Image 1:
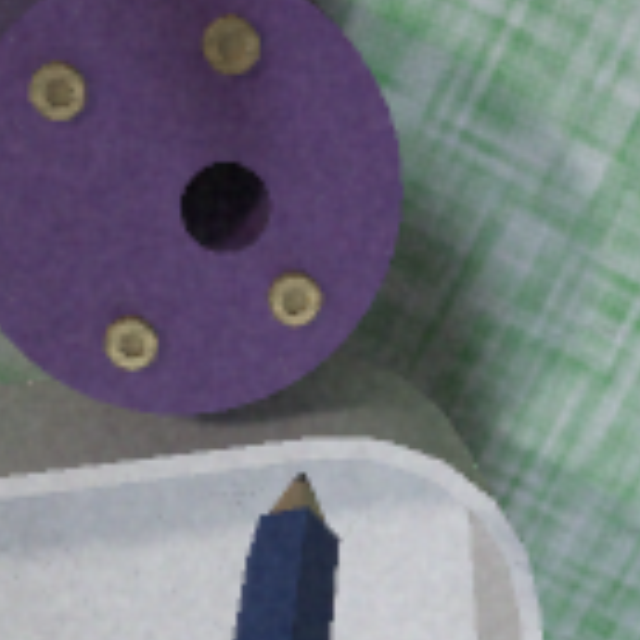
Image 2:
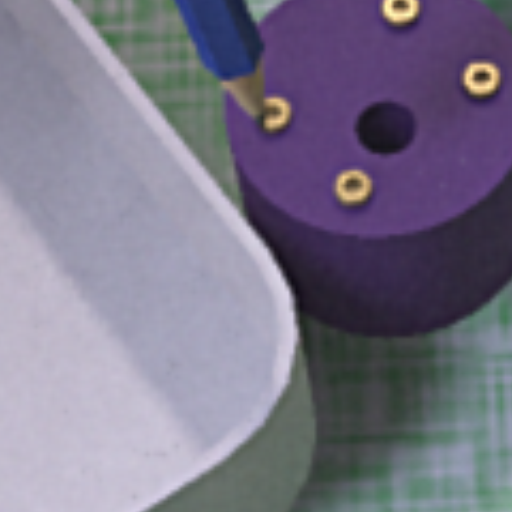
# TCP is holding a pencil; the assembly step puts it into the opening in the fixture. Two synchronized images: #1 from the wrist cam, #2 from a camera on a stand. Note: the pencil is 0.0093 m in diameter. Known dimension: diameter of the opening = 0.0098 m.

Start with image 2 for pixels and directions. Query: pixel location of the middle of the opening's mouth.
(386, 127)
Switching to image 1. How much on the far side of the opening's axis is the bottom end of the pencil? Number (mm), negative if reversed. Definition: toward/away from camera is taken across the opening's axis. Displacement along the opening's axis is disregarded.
21.9
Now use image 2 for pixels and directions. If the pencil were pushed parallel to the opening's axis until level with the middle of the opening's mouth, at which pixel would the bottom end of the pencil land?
(281, 213)
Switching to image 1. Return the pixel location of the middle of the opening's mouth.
(225, 207)
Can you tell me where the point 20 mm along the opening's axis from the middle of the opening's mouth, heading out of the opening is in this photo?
(244, 253)
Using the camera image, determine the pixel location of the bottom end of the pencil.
(302, 476)
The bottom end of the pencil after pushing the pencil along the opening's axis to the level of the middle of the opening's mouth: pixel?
(273, 398)
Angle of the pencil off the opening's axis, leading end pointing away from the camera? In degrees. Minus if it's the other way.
-1
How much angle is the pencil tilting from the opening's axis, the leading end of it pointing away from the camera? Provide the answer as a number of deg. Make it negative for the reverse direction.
-1
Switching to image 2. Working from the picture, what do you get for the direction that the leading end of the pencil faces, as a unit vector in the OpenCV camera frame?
[0.15, 0.48, 0.86]
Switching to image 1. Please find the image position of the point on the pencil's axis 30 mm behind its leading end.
(285, 611)
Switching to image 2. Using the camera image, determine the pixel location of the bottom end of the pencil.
(264, 126)
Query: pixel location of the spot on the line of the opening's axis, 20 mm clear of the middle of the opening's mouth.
(377, 60)
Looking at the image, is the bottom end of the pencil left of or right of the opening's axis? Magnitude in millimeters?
Left, 18.3 mm
